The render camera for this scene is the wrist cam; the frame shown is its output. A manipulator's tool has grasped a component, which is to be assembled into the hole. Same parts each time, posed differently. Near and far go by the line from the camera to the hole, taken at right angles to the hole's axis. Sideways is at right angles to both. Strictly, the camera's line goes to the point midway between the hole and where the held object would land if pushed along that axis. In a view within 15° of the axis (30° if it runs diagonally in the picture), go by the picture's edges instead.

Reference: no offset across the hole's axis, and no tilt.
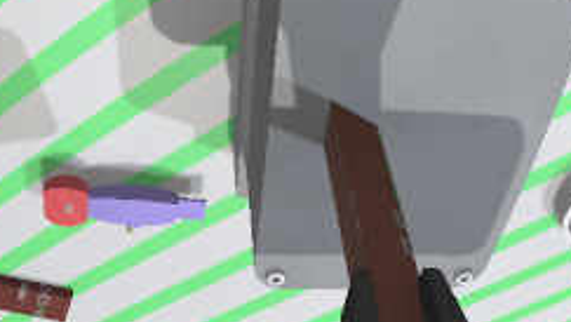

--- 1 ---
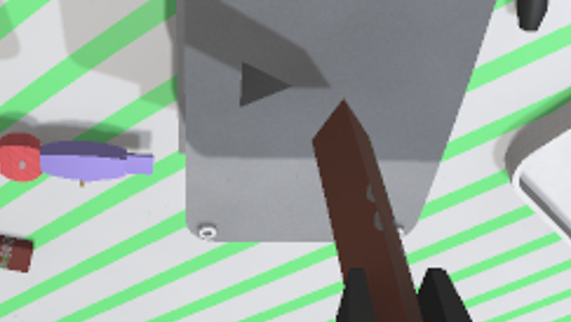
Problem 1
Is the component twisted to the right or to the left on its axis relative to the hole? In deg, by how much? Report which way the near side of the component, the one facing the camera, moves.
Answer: 25° right
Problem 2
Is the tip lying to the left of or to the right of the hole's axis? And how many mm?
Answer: 15.3 mm right
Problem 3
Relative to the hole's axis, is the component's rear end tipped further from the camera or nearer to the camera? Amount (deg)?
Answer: 3° nearer
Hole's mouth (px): [258, 85]
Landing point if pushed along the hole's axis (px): [333, 89]

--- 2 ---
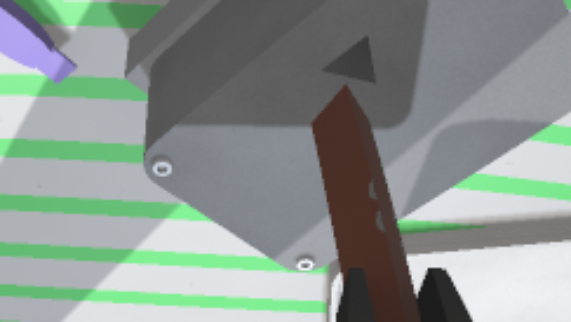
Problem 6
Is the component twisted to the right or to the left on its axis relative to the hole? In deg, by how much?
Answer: 16° left
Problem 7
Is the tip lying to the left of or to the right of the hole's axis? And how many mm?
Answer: 5.0 mm left
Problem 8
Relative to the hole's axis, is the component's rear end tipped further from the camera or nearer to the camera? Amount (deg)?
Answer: 7° further
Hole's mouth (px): [354, 63]
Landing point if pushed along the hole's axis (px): [334, 79]

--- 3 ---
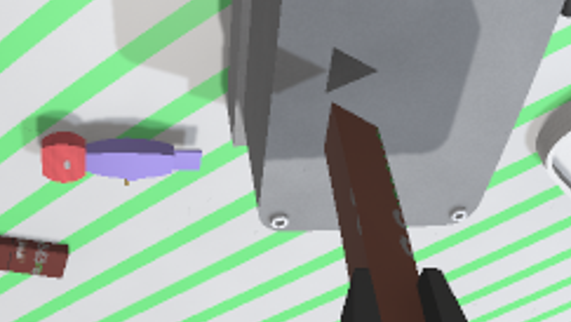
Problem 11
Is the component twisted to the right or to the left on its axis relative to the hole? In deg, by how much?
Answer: 0°
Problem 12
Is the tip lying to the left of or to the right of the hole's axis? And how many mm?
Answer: 3.8 mm left
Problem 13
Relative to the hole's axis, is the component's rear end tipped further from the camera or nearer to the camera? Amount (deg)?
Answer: 5° nearer
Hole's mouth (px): [345, 70]
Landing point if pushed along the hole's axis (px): [332, 86]

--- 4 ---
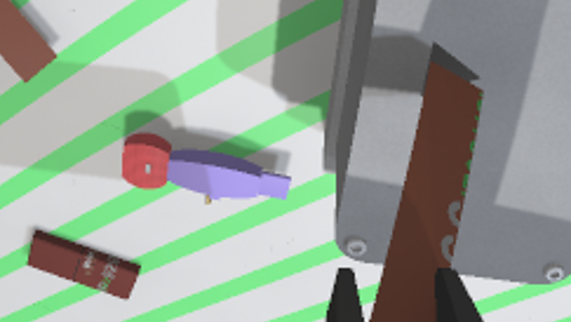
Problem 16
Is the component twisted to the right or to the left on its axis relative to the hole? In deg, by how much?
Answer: 8° left
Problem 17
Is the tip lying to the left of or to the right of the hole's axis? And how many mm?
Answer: 0.0 mm
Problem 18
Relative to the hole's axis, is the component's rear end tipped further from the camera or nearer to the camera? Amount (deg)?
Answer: 20° further
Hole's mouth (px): [445, 72]
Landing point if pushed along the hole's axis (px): [445, 72]
